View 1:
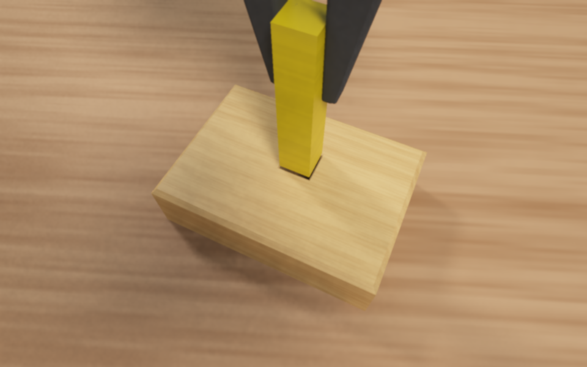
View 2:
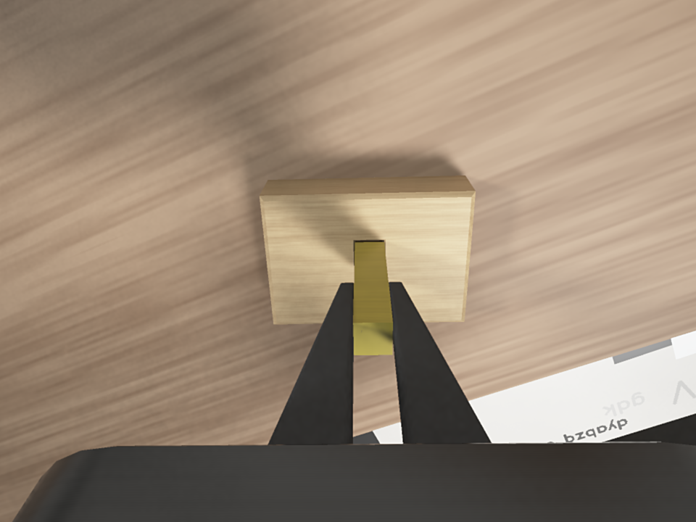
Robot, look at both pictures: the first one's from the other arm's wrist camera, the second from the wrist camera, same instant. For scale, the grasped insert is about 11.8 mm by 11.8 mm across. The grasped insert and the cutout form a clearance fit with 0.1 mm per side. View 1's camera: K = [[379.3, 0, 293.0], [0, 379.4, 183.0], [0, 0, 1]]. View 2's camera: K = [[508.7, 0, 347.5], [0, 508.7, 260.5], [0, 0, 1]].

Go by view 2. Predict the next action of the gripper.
It's lined up and straight, so slide it straight in.
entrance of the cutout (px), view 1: (300, 161)
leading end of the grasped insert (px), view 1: (301, 159)
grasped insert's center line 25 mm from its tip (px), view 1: (302, 112)
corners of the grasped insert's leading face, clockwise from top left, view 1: (293, 142), (322, 152), (309, 177), (279, 165)
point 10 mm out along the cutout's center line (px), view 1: (301, 144)
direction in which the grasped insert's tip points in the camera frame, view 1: [0.00, 0.52, 0.85]
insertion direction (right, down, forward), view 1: [0.00, 0.52, 0.85]
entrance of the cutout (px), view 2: (369, 254)
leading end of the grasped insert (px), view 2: (369, 255)
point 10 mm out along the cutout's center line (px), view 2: (370, 265)
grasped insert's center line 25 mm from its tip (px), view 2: (370, 285)
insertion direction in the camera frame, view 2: [0.02, -0.44, 0.90]
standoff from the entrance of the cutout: 1 mm
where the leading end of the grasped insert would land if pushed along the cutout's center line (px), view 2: (369, 254)
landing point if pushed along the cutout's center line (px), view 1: (300, 160)
